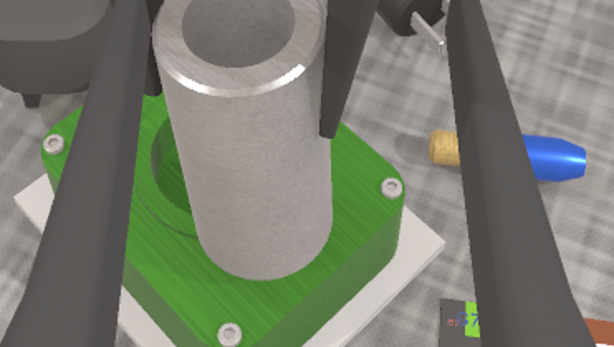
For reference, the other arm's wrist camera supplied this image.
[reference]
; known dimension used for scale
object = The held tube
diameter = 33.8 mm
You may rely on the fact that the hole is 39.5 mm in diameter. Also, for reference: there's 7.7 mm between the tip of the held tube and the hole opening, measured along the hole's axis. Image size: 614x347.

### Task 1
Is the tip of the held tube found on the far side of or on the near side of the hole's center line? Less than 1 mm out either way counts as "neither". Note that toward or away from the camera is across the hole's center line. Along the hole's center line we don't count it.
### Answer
near side

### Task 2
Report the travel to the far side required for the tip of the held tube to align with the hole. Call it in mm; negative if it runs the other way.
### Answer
23.8

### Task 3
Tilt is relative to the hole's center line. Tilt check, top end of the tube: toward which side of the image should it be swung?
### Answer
Right

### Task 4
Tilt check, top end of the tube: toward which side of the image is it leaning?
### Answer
Left

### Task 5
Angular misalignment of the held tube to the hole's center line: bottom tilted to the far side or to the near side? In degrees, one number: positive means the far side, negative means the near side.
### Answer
-1

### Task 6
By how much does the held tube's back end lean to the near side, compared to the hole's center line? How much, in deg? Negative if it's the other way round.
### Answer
-1

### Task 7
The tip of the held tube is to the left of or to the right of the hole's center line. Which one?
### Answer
right
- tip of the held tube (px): (264, 215)
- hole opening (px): (224, 152)
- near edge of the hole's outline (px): (228, 219)
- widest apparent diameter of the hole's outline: 147 px
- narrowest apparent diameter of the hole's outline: 126 px
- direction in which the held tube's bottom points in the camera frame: [0.04, 0.69, 0.72]
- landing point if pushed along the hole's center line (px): (265, 230)
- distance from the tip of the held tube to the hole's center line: 25.4 mm
